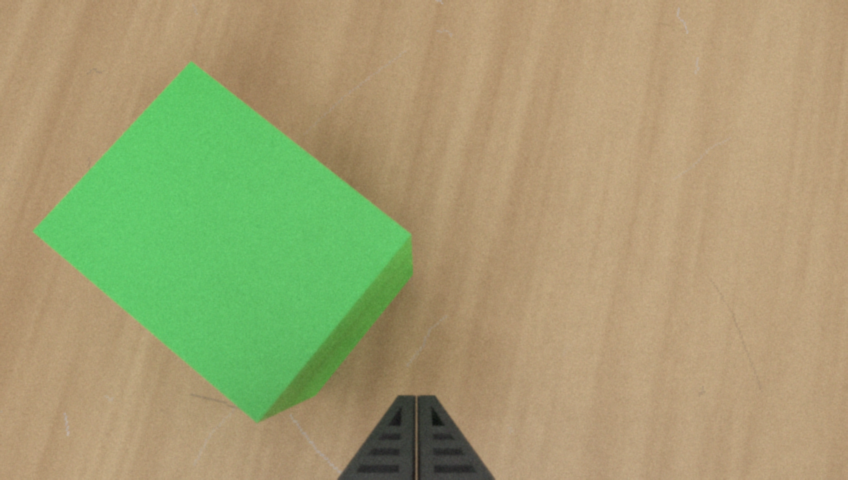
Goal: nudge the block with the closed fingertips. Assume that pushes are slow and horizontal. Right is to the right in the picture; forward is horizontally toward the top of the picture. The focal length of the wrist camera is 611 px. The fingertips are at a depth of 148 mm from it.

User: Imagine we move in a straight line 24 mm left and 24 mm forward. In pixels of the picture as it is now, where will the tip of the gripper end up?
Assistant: (318, 311)

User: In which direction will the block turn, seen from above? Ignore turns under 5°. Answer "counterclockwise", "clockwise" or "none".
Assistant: none

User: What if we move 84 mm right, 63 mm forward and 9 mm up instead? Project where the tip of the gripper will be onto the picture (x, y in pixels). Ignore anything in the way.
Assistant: (757, 149)

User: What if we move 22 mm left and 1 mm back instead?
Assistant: (327, 412)
